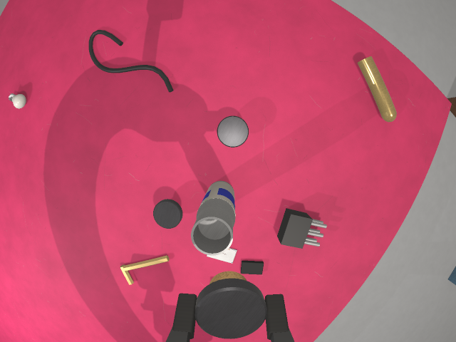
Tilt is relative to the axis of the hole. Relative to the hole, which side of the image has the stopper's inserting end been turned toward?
Left
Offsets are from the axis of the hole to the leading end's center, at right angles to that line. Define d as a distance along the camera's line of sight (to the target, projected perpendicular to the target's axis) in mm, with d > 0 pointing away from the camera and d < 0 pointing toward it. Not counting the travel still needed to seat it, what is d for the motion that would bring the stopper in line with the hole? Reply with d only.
-14.9
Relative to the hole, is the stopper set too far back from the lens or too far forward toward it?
Too far back from the lens, 14.9 mm.
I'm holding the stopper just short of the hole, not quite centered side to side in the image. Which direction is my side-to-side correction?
Leftward.
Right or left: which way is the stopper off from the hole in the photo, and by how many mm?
Right, 12.9 mm
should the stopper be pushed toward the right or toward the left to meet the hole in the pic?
toward the left
